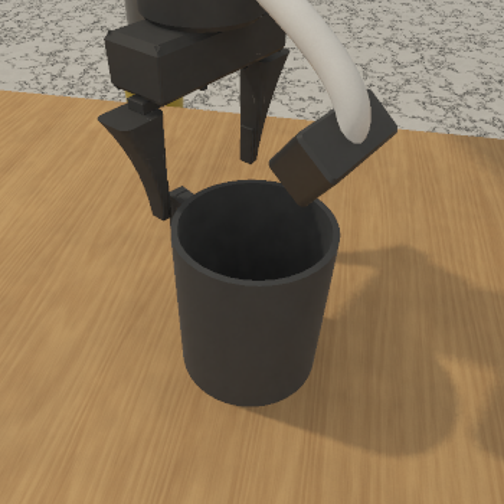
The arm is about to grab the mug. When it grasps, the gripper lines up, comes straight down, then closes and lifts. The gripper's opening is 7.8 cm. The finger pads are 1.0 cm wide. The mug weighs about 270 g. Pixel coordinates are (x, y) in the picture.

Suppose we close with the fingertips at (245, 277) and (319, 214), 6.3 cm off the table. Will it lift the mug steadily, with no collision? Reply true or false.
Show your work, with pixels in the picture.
Way in: clear.
The fingers overlap it by 4.0 cm from their tips.
Width at the pads: 0.4 cm
Once gripped, the pads press on it head-on.
Weight: about 270 g
Center of mass: (243, 299), 4.0 cm horizontally from the middle of where it's gripped
The pads can hold that.
Answer: true
